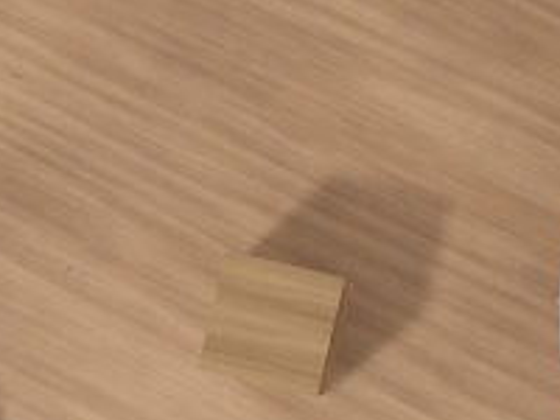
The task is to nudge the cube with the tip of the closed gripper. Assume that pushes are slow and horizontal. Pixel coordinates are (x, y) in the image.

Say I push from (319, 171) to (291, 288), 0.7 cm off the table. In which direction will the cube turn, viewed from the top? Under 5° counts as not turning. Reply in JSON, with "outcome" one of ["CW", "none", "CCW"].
{"outcome": "none"}

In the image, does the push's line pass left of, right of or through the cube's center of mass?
Through it
